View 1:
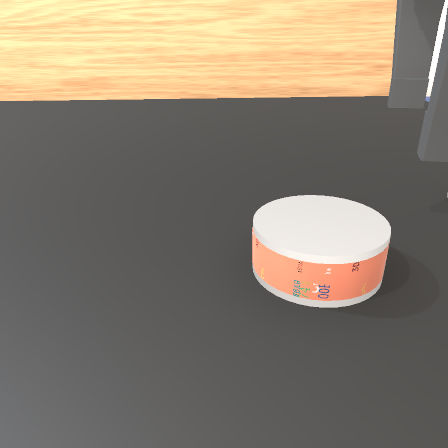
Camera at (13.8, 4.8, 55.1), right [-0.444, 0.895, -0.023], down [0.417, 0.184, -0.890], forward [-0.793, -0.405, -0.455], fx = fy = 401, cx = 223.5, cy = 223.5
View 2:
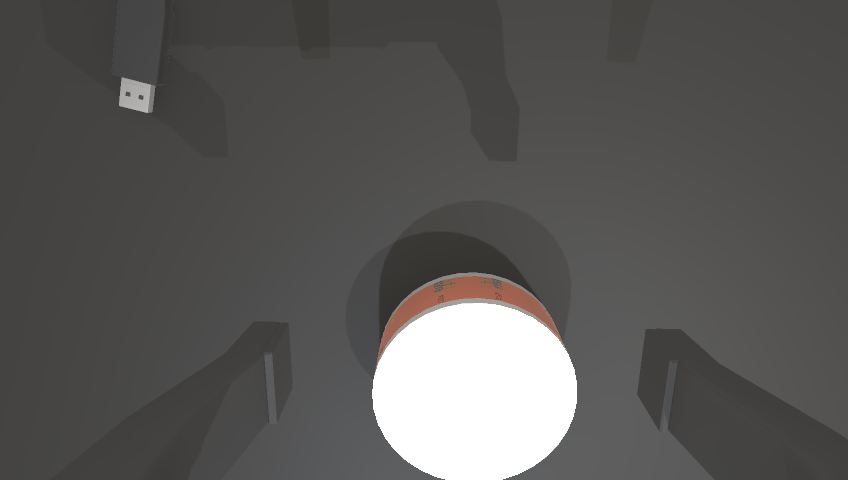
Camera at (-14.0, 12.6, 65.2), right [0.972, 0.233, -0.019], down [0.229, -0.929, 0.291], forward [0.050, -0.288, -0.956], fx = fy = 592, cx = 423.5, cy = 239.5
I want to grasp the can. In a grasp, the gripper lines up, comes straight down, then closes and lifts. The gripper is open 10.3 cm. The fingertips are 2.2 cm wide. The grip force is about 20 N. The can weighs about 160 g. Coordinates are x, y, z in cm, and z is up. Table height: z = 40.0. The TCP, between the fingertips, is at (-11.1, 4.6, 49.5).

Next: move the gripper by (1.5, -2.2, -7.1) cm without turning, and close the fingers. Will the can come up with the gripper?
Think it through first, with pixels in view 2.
Open fingertips: (356, 327) and (600, 331)
Their height above the table: 2.3 cm
Way in: clear.
The fingers overlap it by 1.2 cm from their tips.
Width at the pads: 7.8 cm
Once gripped, the pads press on it about 20° from head-on.
Weight: about 160 g
Center of mass: (471, 375), 2.5 cm horizontally from the middle of where it's gripped
The pads can hold that.
Answer: Yes.
